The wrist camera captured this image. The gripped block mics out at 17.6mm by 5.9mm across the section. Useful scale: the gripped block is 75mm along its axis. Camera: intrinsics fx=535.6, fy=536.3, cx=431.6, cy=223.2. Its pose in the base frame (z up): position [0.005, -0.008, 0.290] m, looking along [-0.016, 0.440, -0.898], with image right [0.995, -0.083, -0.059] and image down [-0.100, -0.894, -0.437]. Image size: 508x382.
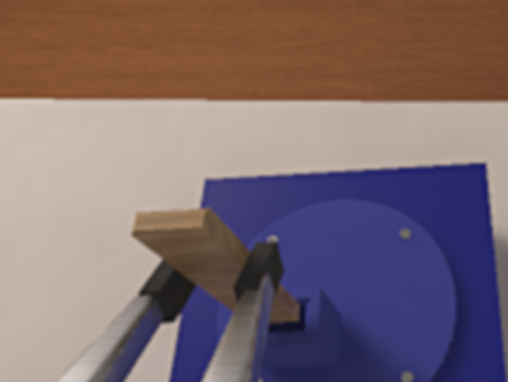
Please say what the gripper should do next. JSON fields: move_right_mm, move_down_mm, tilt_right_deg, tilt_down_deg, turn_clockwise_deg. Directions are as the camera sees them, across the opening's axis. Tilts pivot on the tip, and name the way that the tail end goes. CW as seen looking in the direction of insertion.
{"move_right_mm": -0.9, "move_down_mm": 0.5, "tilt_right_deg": 0, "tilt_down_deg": 0, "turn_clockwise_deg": 0}

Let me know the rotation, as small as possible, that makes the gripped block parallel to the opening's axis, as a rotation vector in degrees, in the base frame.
[0, 0, 0]

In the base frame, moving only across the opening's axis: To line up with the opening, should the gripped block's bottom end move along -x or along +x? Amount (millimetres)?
-x, 0.9 mm

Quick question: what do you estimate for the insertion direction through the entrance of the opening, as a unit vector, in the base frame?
[0.00, 0.00, -1.00]

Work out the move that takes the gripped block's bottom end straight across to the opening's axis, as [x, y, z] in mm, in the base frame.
[-0.9, -0.4, 0.0]
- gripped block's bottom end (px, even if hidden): (274, 314)
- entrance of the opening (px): (274, 317)
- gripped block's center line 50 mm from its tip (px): (214, 260)
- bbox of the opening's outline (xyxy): [243, 303, 305, 332]
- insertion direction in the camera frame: [0.06, 0.44, 0.90]
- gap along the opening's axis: 2.9 mm
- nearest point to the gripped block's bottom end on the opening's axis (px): (272, 315)
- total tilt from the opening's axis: 0 degrees
